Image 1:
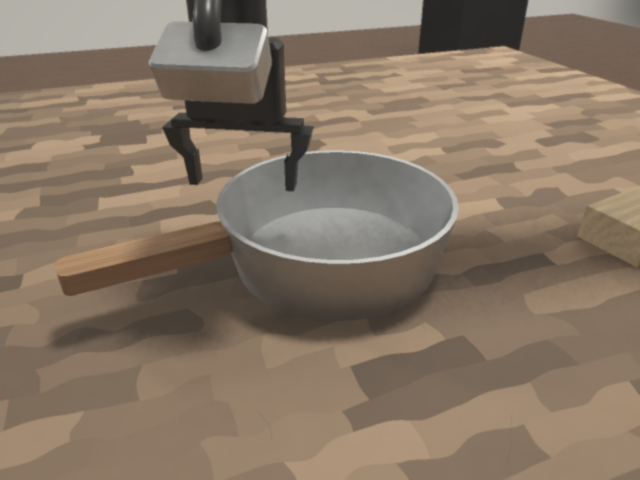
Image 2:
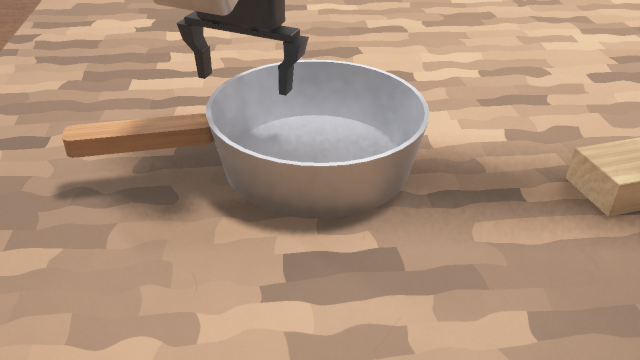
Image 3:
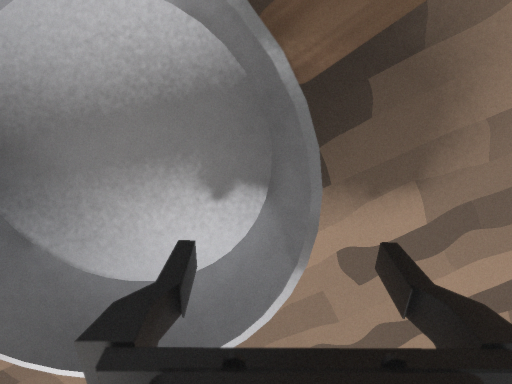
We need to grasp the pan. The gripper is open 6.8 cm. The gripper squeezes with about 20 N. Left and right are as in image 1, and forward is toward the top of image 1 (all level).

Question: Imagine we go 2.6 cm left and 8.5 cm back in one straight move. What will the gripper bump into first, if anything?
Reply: The pan
